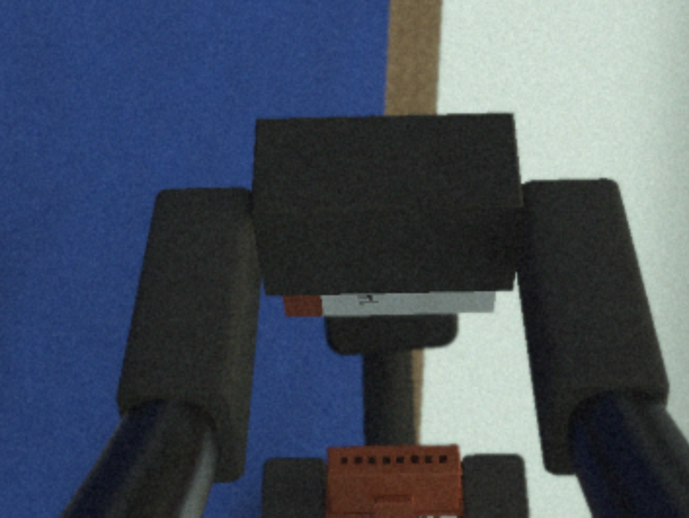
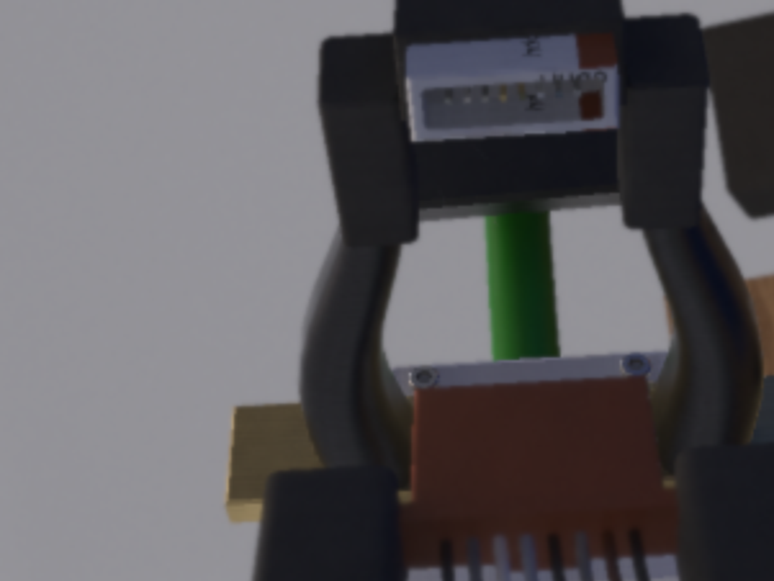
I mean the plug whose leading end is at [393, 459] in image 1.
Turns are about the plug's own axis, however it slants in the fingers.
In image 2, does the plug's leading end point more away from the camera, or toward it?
Away
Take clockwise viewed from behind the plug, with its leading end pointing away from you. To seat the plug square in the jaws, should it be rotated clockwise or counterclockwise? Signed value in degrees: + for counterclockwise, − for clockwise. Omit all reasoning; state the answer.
0
